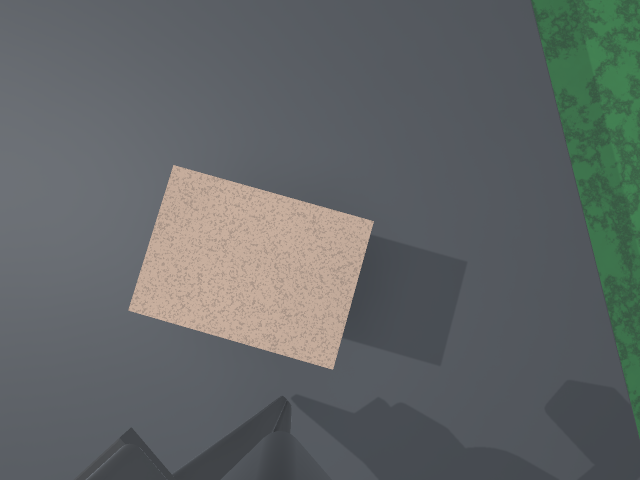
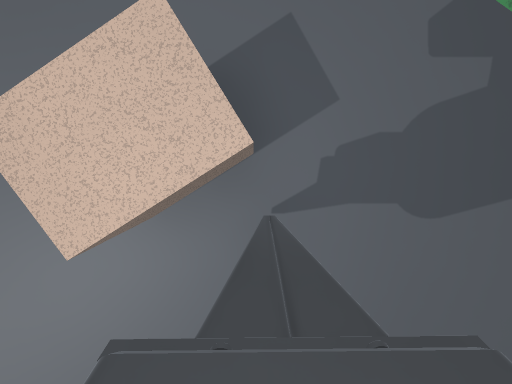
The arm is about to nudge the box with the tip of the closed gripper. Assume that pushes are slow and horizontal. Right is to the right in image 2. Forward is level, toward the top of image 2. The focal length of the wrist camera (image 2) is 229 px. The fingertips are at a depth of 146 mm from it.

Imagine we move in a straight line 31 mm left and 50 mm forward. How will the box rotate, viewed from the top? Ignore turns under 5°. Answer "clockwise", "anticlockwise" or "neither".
anticlockwise

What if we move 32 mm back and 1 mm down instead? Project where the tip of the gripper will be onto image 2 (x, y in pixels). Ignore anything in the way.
(268, 264)

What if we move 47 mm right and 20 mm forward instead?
(343, 186)
